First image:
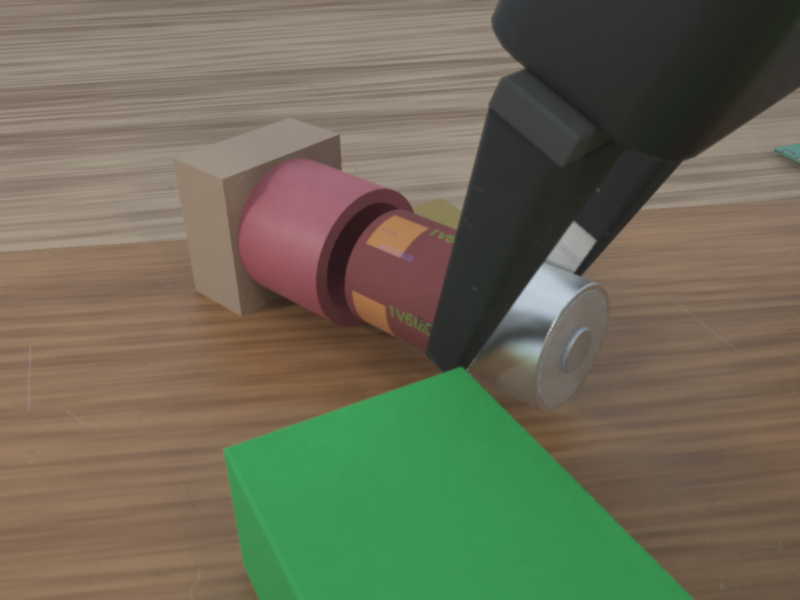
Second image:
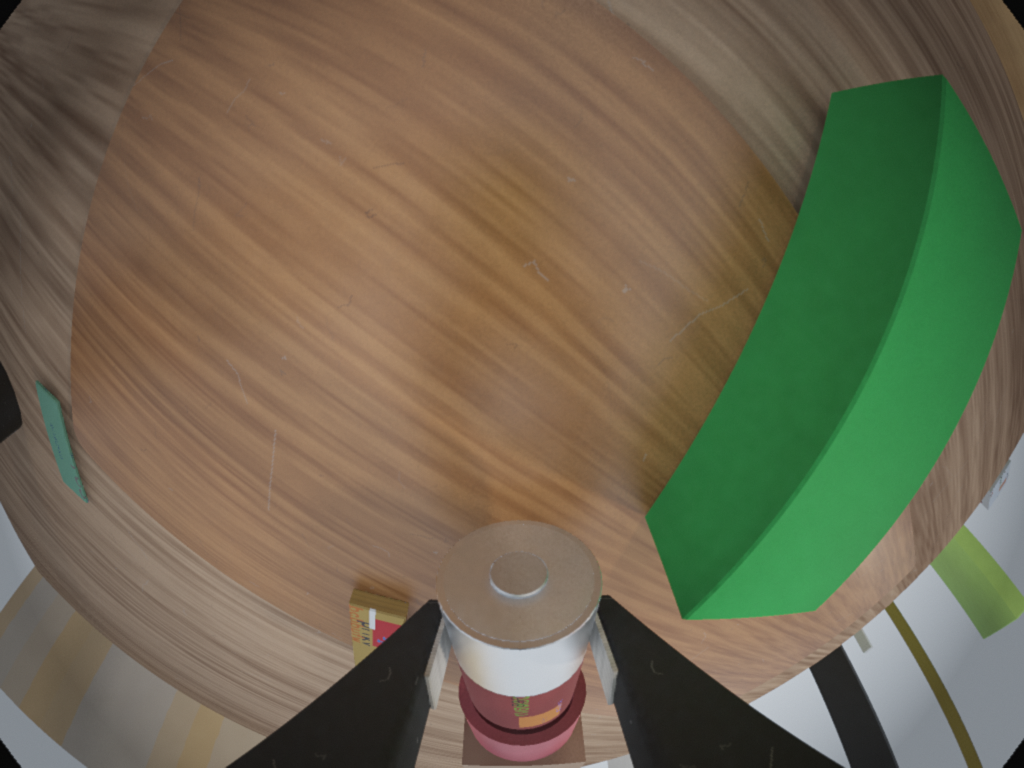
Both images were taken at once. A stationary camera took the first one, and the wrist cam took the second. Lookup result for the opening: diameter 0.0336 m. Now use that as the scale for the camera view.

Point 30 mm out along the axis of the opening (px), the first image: (451, 296)
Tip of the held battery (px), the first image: (385, 265)
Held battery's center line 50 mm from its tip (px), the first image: (535, 332)
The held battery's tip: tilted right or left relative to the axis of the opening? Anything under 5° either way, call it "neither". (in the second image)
neither
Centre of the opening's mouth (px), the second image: (522, 688)
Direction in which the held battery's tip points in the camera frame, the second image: [0.03, 0.91, 0.42]
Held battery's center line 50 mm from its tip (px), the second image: (519, 604)
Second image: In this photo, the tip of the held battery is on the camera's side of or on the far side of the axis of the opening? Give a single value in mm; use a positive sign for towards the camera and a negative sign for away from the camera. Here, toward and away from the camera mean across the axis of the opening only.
0.0
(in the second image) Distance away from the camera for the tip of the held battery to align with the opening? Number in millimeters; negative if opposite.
0.0
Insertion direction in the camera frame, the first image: [-0.74, -0.35, 0.57]
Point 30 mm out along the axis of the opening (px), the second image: (521, 653)
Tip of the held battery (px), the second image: (521, 683)
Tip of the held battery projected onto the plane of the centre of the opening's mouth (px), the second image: (521, 689)
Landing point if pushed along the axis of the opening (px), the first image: (370, 259)
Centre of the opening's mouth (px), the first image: (369, 259)
